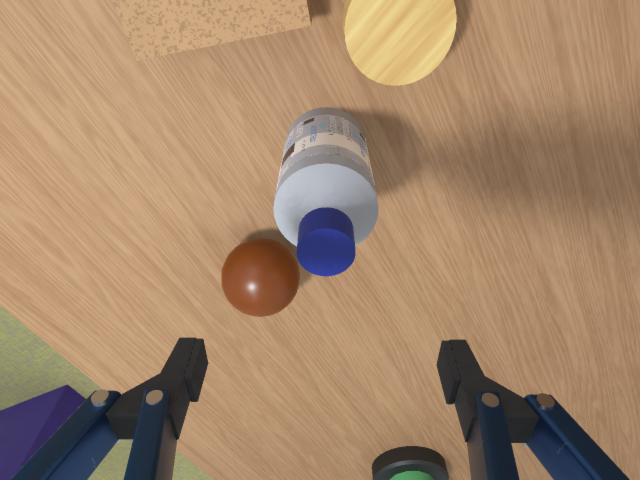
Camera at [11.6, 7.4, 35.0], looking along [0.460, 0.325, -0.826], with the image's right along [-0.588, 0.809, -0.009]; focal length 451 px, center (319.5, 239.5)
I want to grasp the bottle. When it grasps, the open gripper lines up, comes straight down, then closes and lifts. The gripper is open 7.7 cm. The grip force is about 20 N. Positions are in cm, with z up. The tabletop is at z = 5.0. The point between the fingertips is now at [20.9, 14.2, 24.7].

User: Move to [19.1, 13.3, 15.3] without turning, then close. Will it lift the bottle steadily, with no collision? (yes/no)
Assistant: no
